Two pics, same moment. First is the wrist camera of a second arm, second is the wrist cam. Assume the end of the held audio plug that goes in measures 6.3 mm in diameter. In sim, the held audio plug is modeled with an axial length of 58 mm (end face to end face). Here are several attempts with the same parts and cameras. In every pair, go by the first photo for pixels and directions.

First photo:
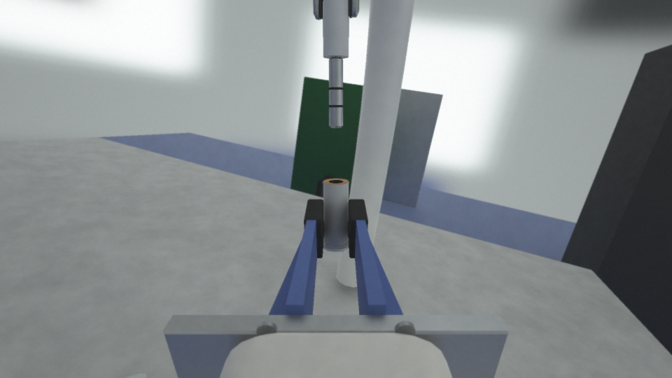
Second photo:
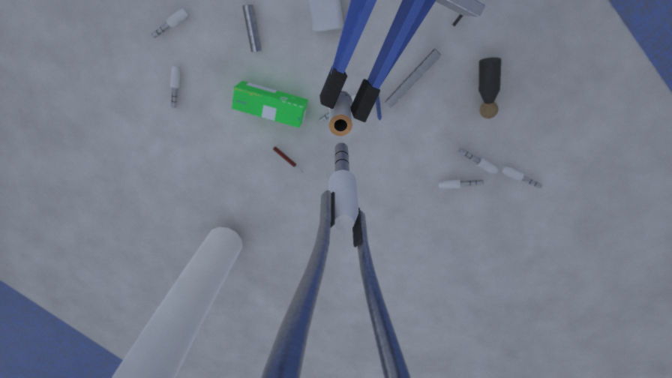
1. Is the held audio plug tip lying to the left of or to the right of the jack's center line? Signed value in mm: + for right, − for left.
0.0
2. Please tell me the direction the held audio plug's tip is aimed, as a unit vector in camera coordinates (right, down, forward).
[0.00, 0.96, 0.26]
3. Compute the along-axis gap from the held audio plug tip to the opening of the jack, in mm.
25.5 mm

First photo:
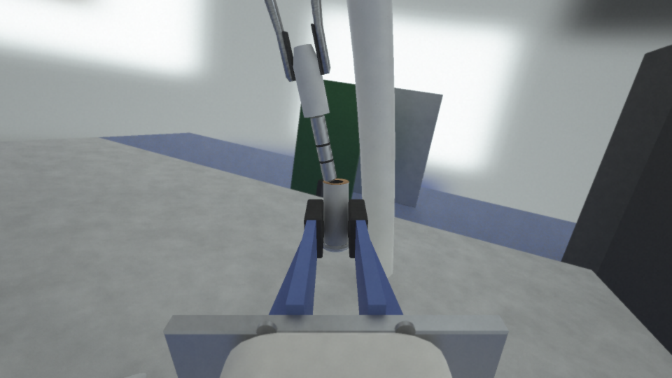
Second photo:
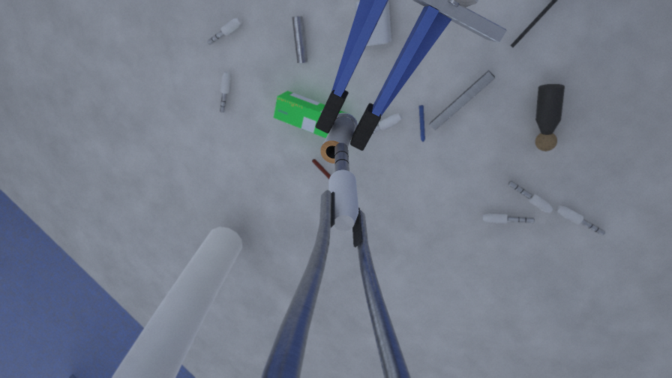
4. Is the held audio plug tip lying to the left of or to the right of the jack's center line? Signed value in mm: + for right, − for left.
-2.6
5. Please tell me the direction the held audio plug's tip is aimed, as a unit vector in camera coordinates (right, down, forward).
[0.19, 0.93, 0.31]
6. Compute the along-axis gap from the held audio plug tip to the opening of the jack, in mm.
2.0 mm

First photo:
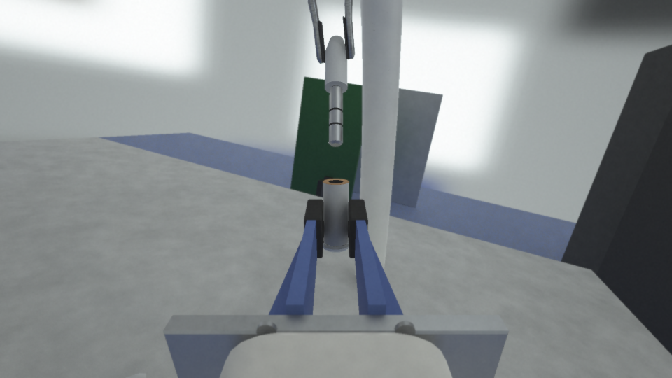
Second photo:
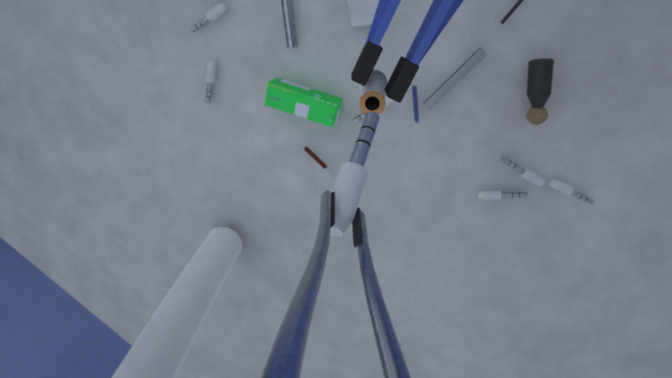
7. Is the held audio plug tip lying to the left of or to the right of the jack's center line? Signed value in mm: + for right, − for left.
-0.2
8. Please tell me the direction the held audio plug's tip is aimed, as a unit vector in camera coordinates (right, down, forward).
[-0.01, 0.96, -0.26]
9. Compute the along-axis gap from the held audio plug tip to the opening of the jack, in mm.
17.8 mm
